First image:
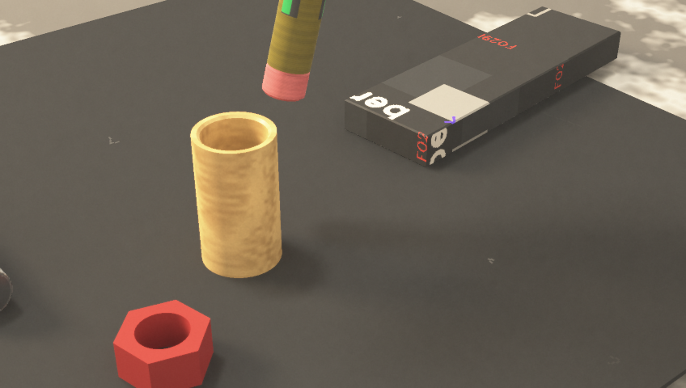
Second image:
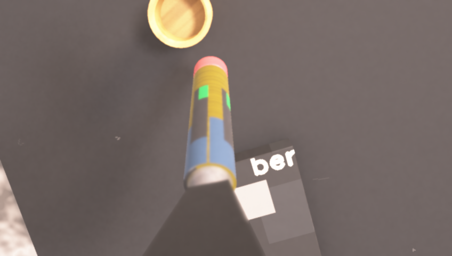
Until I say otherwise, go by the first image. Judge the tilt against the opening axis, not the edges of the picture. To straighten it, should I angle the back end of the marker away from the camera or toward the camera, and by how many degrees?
Toward the camera, 6.4 degrees

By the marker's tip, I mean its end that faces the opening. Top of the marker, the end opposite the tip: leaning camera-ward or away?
Away

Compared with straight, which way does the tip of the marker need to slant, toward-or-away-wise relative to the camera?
Away from the camera

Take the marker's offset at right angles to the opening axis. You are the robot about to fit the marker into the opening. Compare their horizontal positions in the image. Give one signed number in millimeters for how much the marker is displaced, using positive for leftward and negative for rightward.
-17.1 mm

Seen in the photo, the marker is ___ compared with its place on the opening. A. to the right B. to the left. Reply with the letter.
A

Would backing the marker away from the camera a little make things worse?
Yes

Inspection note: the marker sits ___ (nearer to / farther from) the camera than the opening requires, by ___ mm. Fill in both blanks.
Farther from, 22.1 mm

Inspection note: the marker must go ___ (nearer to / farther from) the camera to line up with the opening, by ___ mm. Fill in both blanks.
Nearer to, 22.1 mm

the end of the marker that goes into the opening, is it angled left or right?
left

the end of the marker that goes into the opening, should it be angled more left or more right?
right
